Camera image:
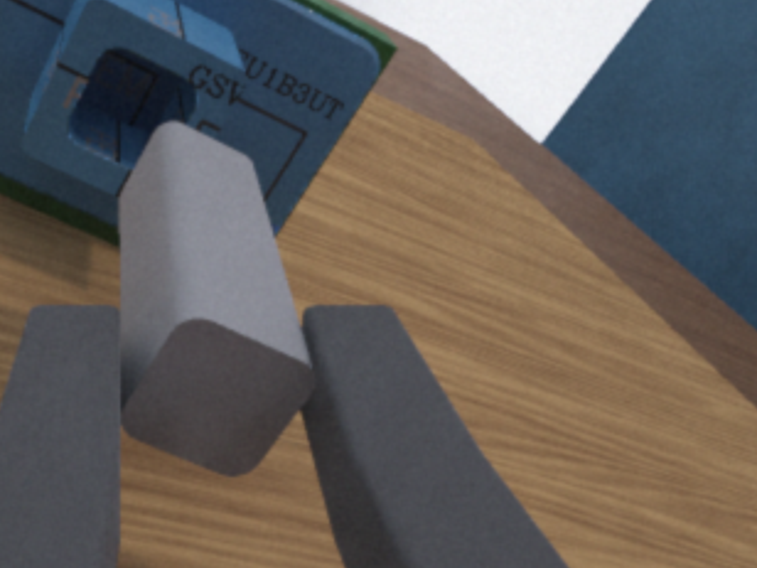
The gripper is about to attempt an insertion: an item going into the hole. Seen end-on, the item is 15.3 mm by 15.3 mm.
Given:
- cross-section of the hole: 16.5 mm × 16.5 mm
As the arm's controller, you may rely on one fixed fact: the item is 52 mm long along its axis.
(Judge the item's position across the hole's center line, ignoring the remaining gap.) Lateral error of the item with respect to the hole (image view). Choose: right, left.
Right
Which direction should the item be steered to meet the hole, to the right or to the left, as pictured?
It should be steered to the left.
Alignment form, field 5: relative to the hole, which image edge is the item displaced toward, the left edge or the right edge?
Right edge
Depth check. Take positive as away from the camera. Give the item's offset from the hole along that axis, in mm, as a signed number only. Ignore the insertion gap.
+4.8
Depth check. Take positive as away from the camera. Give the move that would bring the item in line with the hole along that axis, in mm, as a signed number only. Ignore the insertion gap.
-4.8
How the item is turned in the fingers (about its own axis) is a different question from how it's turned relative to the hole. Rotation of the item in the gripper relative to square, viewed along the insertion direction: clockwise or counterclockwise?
Clockwise
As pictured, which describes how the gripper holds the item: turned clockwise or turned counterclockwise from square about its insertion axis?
It's held turned clockwise from square.
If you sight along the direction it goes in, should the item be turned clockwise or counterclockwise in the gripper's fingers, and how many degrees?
Counterclockwise, 27.0 degrees
